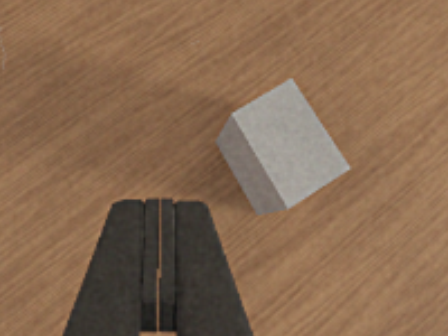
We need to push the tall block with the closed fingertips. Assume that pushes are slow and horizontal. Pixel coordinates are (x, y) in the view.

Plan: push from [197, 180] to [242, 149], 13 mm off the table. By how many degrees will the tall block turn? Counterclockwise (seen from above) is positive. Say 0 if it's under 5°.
-14
